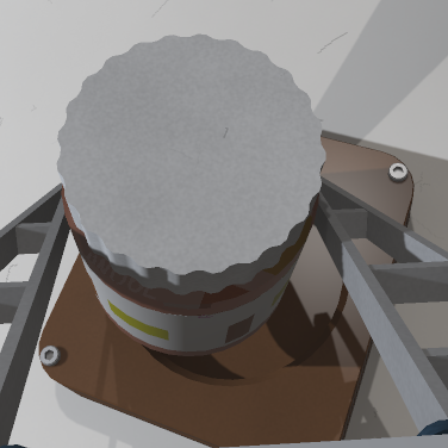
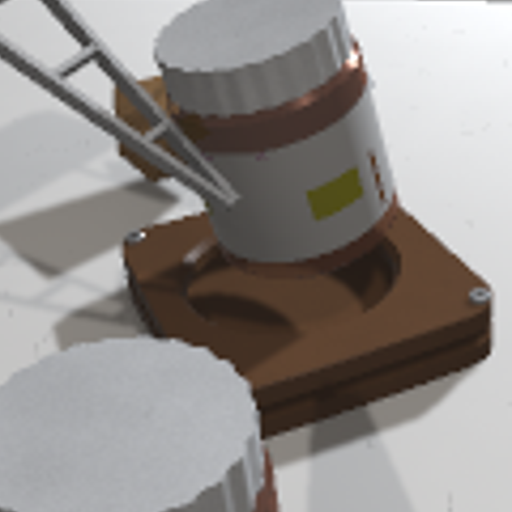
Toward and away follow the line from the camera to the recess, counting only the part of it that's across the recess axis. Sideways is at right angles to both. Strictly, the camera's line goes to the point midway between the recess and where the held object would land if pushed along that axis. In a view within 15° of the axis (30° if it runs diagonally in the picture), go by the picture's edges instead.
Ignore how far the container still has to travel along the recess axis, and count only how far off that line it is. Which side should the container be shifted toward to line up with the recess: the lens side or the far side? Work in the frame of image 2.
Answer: the lens side

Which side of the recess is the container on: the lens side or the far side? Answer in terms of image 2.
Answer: the far side

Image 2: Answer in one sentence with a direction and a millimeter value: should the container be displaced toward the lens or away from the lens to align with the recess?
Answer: It should be displaced 6.5 mm toward the lens.

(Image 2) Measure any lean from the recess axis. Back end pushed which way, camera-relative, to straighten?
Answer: Away from the camera.

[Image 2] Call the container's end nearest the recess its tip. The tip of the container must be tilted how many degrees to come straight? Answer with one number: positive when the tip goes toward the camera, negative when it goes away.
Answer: +6°

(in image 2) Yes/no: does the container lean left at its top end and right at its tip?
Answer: yes

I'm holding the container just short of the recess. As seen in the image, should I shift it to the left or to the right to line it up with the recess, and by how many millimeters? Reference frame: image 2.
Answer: To the left, 6.9 mm

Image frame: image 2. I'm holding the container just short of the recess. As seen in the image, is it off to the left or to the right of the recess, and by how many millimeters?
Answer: To the right, 6.9 mm

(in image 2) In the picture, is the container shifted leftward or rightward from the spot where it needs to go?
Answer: It's shifted rightward.
